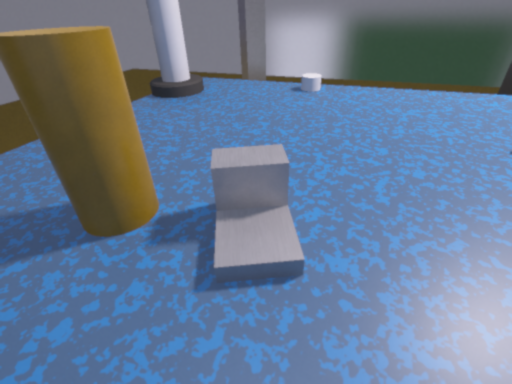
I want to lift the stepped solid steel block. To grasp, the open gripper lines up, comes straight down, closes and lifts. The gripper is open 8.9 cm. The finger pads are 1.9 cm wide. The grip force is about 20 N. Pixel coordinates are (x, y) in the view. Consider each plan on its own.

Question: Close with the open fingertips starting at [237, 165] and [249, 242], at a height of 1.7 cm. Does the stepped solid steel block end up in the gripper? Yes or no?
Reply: Yes

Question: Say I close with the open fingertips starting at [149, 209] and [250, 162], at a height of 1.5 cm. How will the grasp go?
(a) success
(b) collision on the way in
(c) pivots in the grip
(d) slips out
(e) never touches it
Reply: b

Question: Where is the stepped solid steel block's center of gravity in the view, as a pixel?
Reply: [252, 201]

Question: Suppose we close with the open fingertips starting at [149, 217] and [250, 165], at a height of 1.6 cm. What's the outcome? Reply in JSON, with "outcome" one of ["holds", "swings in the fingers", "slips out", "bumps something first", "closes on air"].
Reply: {"outcome": "slips out"}

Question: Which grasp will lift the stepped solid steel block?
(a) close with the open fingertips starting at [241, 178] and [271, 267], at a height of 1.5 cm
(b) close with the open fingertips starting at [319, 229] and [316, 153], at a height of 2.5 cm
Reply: (a)

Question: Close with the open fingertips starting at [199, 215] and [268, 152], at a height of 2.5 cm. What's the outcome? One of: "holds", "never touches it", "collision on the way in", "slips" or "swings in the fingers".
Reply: swings in the fingers

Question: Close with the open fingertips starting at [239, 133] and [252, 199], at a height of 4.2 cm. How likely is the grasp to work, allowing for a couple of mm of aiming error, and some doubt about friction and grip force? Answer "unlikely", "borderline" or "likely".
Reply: borderline
